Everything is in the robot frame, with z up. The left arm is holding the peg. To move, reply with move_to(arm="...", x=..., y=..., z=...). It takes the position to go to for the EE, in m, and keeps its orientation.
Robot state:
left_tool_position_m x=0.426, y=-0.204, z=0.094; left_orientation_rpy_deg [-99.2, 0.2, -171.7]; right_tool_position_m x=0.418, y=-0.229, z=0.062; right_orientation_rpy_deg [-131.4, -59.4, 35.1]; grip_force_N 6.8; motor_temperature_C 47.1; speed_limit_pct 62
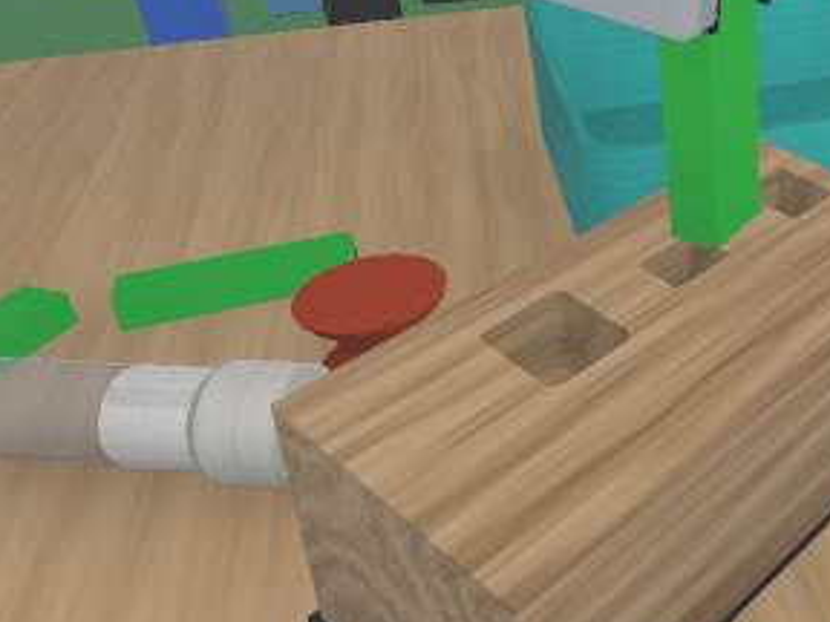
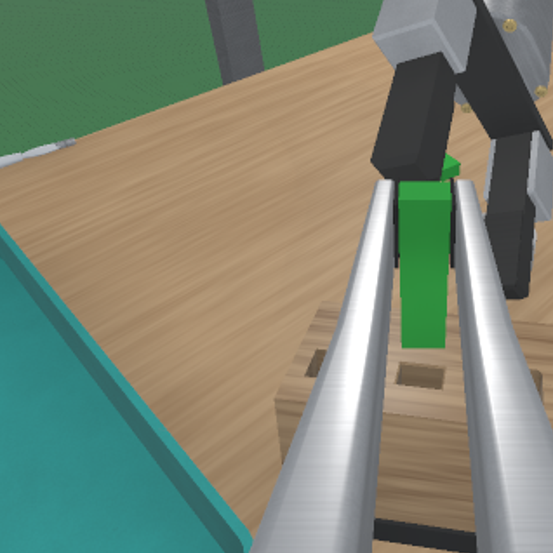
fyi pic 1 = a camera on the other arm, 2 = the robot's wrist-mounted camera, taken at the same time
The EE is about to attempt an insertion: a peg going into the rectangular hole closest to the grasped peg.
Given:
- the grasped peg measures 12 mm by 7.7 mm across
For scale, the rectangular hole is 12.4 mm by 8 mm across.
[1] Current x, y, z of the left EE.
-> x=0.426, y=-0.204, z=0.094
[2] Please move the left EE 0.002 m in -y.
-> move_to(arm="left", x=0.426, y=-0.206, z=0.094)
